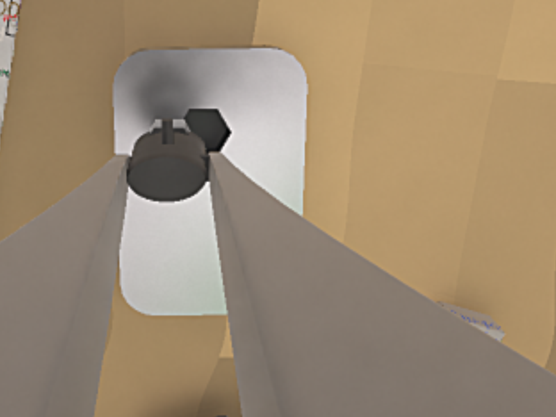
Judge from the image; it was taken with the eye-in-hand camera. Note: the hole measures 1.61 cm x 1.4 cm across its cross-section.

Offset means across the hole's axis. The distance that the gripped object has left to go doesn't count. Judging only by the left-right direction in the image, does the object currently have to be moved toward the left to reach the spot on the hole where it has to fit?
No
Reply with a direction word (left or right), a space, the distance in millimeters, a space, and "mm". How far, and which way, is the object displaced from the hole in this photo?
left 10 mm
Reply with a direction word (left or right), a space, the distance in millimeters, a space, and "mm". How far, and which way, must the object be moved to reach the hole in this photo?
right 10 mm
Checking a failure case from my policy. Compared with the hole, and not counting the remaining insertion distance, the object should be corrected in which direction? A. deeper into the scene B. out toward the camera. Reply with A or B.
A
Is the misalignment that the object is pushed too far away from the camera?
No
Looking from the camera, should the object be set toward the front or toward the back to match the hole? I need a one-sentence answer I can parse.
It should be set toward the back.
